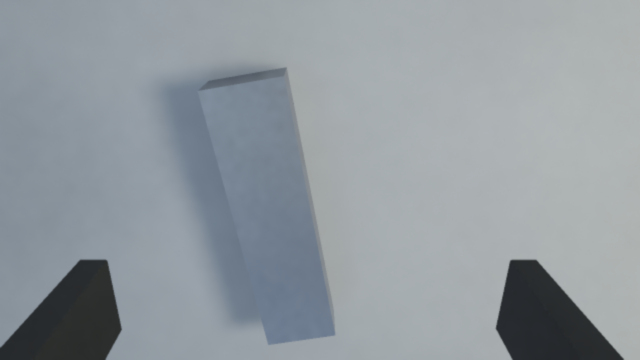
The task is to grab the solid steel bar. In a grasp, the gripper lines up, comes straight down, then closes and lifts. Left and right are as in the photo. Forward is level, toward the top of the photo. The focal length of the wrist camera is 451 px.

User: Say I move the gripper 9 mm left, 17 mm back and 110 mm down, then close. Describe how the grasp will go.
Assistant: It's held firmly, and lifts cleanly.

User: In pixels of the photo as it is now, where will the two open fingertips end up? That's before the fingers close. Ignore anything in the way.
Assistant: (193, 179) and (388, 180)
